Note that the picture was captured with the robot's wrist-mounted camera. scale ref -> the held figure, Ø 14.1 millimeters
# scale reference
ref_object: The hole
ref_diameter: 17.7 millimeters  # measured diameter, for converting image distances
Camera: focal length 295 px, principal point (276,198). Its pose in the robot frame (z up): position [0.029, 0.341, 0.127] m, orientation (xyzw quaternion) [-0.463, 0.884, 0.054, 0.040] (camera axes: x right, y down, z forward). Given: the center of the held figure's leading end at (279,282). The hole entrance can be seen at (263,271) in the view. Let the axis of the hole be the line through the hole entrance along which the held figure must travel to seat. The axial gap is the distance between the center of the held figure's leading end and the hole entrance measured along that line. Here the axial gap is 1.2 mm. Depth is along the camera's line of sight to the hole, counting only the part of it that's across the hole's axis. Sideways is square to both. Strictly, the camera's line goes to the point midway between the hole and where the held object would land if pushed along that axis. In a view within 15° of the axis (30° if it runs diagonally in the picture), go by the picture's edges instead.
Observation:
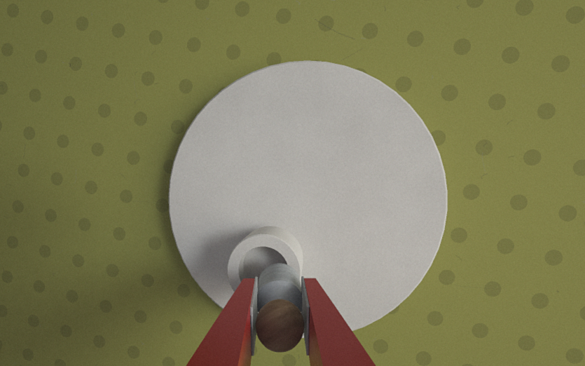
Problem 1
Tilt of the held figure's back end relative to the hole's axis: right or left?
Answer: Right
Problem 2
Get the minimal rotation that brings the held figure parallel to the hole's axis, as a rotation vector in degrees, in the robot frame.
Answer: [-2, 9, 0]
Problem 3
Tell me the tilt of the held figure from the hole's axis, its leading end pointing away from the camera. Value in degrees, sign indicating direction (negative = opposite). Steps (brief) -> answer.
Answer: Leading end at (279,282)
30 mm back along its center line: (280,339)
If it were straight, that would be at (265,325)
The difference has a component of 7.2 px farther from the camera
At about 3.98 px/mm, that's 7.2 / 3.98 = 1.8 mm
Its back end leans asin(1.8 / 30) = 3° that way, so its leading end points closer to the camera
Answer: -3
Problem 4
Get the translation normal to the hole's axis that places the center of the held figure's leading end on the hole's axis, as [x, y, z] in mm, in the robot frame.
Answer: [5.8, 2.9, 0.0]
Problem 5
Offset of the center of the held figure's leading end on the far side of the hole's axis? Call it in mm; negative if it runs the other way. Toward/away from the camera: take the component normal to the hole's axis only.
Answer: 0.6
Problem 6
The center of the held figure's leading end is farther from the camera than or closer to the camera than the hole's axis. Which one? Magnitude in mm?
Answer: 0.6 mm farther
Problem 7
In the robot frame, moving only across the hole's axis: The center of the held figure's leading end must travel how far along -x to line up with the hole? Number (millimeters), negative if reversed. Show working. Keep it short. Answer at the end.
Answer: Move right ≈ -6.4 mm, along [-0.85, -0.53, 0.00]
Move farther from the camera ≈ -0.6 mm, along [-0.53, 0.85, 0.00]
x: -6.4 × -0.85 + -0.6 × -0.53 = 5.8 mm
Answer: -5.8
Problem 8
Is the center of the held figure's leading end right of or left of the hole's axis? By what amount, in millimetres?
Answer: 6.4 mm right
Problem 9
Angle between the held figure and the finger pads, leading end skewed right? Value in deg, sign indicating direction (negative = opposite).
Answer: 0
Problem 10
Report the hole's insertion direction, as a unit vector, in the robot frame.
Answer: [0.00, 0.00, -1.00]
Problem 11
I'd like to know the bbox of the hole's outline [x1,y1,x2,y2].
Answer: [238, 246, 288, 296]
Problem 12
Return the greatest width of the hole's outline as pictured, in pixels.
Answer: 51
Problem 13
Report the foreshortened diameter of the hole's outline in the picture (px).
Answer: 49
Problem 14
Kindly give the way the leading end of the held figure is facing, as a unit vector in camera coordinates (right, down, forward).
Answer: [0.01, -0.17, 0.99]
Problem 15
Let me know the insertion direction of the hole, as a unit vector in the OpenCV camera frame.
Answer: [0.12, -0.06, 0.99]
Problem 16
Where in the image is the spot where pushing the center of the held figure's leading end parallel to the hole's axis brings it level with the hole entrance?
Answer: (279,281)
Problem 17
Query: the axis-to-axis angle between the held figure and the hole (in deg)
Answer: 9
